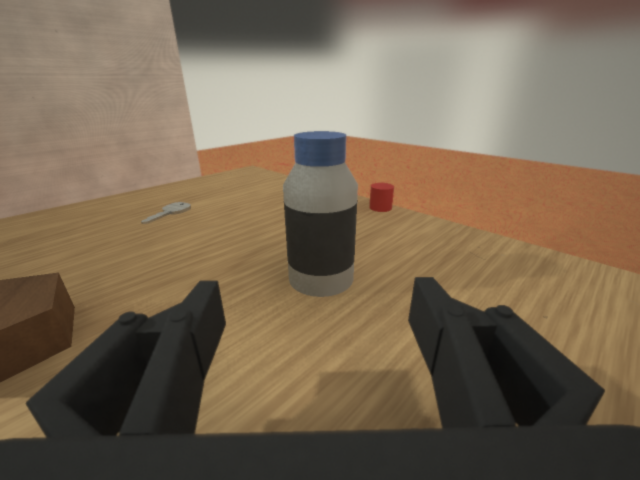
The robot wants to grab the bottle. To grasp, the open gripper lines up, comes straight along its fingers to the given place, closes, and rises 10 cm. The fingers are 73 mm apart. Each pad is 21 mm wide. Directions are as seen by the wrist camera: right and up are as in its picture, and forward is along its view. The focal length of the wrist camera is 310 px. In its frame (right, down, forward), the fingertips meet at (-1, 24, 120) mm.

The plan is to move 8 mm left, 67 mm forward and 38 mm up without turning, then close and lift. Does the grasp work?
Yes

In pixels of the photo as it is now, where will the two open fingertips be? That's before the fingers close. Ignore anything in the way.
(243, 217) and (365, 215)
